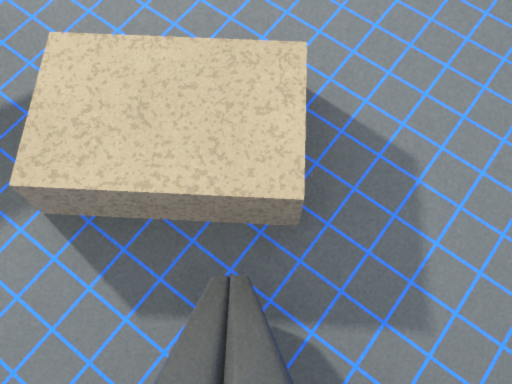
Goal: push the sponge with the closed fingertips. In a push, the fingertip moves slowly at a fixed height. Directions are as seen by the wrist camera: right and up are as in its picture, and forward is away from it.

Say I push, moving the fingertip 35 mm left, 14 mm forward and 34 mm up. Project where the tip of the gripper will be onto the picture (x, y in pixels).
[134, 184]

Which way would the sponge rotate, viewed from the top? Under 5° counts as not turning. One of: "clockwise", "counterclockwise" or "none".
clockwise

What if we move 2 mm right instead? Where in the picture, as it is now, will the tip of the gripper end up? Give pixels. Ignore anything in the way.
[235, 286]
